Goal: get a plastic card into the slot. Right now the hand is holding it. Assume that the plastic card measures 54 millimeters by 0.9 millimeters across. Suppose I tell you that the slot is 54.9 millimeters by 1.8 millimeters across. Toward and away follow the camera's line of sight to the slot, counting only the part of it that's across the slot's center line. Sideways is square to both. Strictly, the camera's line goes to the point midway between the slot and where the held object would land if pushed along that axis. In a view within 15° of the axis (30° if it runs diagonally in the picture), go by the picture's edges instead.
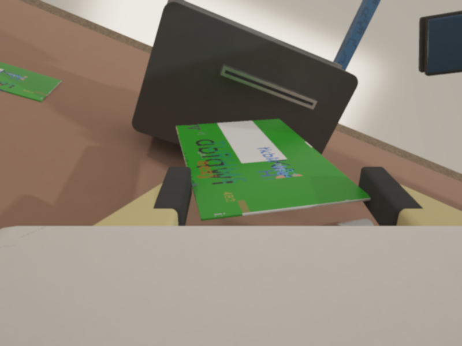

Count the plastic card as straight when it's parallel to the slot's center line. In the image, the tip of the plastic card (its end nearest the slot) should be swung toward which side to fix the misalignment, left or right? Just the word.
right

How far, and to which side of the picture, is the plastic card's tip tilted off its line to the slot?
7° to the left

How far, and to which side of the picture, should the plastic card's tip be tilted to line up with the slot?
7° to the right

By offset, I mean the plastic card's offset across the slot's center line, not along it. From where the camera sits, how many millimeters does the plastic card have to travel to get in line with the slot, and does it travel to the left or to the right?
28 mm, to the right

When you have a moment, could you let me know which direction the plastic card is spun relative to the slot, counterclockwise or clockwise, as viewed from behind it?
Counterclockwise
